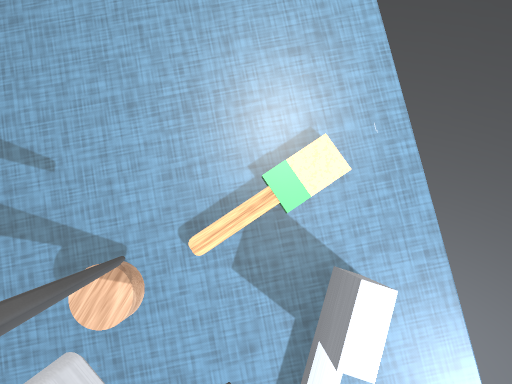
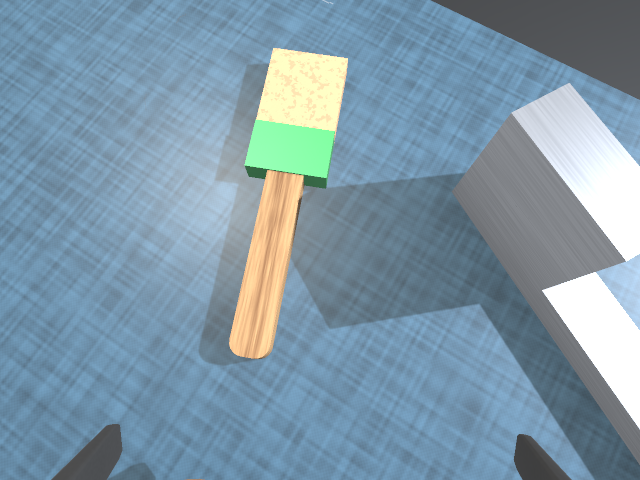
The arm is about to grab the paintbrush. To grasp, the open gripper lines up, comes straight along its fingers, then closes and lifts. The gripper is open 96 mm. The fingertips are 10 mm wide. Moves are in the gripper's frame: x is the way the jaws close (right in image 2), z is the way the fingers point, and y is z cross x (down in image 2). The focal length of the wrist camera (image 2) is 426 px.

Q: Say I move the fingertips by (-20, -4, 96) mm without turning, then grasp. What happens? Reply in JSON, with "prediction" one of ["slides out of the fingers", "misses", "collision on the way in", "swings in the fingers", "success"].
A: {"prediction": "success"}

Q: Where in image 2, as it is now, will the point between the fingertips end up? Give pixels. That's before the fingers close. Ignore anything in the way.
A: (277, 288)

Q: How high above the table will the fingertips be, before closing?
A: 7 mm

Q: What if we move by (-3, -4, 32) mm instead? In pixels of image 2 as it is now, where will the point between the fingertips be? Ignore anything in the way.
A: (309, 360)

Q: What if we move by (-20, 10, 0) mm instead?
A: (237, 473)

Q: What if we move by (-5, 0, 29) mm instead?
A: (302, 377)

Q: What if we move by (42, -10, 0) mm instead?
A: (493, 409)
